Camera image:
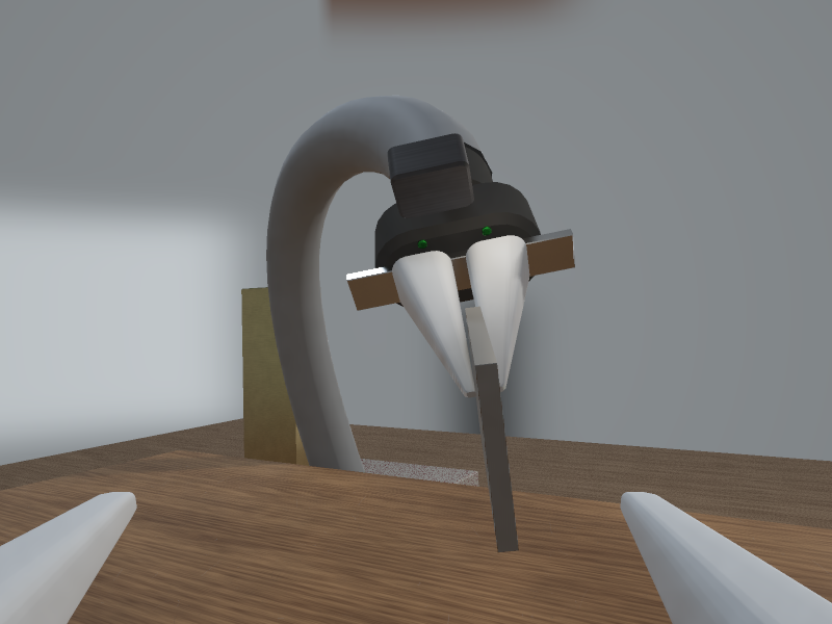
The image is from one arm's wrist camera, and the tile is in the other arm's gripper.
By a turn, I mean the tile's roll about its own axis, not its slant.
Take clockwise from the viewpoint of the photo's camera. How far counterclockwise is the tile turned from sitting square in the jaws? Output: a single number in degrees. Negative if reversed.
-4

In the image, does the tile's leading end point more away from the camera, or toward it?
Toward

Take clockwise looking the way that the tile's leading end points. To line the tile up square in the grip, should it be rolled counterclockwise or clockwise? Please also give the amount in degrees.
Clockwise, 4 degrees

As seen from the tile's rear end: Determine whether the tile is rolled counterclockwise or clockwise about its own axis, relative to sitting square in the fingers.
Counterclockwise
